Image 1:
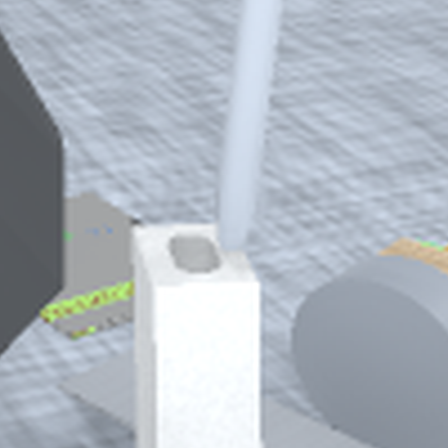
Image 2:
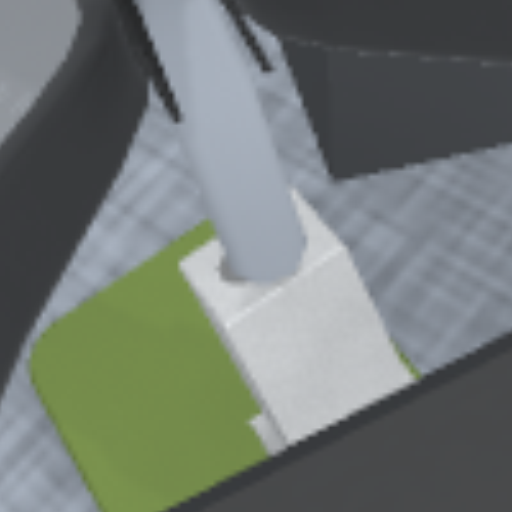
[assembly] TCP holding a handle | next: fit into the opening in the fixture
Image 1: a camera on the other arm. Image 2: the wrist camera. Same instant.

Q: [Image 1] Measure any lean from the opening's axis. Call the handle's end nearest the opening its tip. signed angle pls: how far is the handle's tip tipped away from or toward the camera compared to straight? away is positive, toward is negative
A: -4°

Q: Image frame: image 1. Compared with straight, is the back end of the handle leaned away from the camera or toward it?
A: Away from the camera

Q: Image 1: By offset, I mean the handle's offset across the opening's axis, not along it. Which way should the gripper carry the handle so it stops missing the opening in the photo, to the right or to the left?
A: It should carry it to the left.

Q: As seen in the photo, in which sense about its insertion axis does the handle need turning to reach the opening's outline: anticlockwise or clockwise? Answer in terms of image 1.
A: anticlockwise

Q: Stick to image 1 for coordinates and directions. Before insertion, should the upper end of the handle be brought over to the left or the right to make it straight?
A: left

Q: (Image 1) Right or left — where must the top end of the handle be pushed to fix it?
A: It must be pushed to the left.
